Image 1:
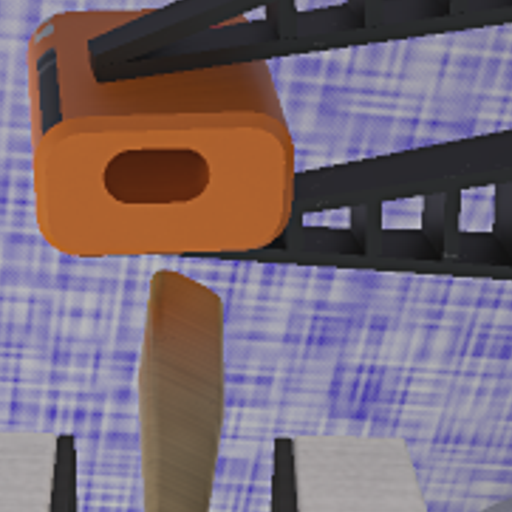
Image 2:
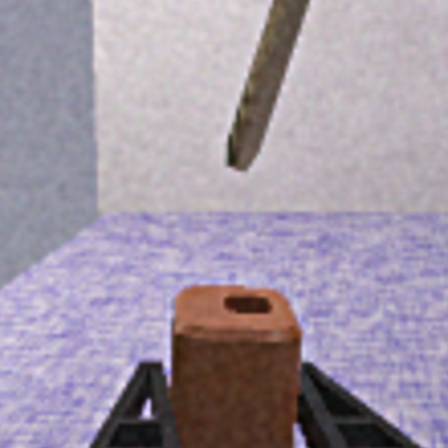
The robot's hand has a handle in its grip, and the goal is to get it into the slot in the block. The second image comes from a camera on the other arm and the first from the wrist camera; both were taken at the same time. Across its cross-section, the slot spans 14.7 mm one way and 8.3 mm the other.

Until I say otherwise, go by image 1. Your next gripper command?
Tilt the handle's back end 4° right and 17° farther from the camera, pivoting on its leading end. Twist it 26° counterclockwise, as seen from its back end. Shift the handle 4 mm closer to the camera. Then push it straight in.
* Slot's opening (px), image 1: (156, 176)
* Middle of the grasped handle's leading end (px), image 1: (187, 285)
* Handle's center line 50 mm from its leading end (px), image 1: (180, 414)
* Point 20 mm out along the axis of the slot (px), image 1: (170, 248)
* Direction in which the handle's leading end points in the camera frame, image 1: [0.02, -0.38, 0.93]
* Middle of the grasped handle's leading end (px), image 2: (236, 169)
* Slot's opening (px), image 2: (247, 304)
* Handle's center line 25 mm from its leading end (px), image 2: (285, 20)
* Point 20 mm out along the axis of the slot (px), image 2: (254, 189)
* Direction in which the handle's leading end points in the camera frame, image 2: [-0.29, 0.94, 0.20]
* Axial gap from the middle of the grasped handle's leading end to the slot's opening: 24 mm
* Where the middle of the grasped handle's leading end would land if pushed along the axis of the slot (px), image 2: (228, 305)
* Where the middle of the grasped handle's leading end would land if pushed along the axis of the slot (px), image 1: (170, 198)
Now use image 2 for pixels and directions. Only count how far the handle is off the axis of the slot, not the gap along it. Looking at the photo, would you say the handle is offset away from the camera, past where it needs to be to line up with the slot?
No
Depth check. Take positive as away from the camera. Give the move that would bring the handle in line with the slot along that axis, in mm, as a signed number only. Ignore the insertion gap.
+2
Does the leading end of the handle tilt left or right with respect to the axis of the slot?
Left
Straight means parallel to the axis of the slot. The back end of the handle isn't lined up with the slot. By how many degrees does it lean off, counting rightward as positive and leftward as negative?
+15°
